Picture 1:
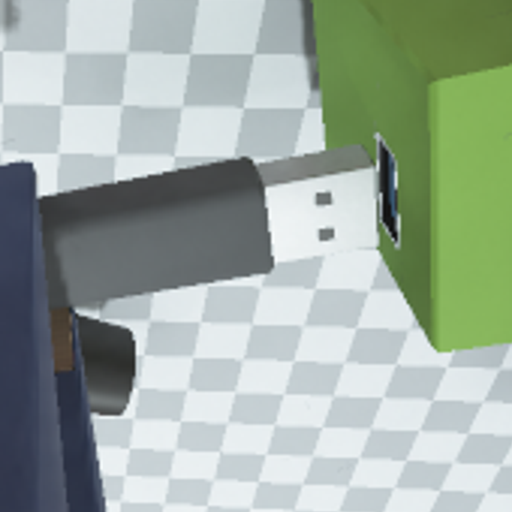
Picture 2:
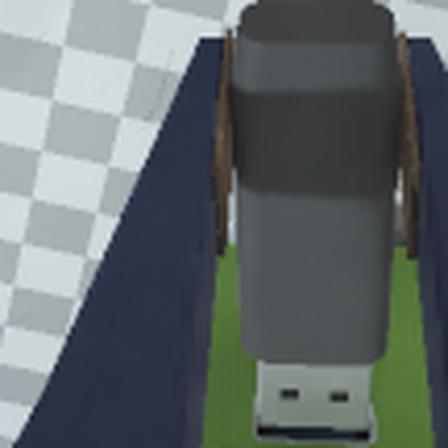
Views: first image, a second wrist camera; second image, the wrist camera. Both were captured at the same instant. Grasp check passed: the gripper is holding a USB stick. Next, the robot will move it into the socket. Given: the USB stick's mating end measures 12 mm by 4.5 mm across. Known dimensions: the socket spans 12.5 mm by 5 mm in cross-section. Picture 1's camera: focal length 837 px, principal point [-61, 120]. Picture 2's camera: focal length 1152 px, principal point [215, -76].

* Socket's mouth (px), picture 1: [387, 190]
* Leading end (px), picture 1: [371, 195]
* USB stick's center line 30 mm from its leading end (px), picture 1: [109, 242]
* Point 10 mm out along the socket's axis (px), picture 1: [296, 207]
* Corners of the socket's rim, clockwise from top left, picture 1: [377, 134], [394, 160], [397, 246], [381, 218]
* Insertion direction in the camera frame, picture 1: [0.95, -0.22, -0.22]
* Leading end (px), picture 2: [313, 410]
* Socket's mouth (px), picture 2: [313, 419]
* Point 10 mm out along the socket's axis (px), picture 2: [313, 360]
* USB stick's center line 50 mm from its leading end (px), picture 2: [316, 50]
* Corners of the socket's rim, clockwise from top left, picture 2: [258, 397], [369, 400], [371, 441], [256, 437]
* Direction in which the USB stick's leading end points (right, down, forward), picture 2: [0.04, 0.84, 0.53]
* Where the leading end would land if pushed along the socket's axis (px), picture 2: [313, 420]
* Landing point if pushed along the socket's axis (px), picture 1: [388, 191]
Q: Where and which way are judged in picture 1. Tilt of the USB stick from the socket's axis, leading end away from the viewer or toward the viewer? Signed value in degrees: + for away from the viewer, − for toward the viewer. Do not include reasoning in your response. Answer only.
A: 0.2
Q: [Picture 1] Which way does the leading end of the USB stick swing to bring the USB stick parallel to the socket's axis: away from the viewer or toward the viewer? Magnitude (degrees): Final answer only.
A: Toward, 0.2°
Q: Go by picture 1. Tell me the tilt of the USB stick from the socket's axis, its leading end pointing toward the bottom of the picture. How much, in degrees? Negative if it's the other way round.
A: 0.2
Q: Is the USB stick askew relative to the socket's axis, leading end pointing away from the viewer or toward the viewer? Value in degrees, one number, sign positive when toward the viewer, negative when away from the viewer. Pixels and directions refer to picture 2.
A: 0.0
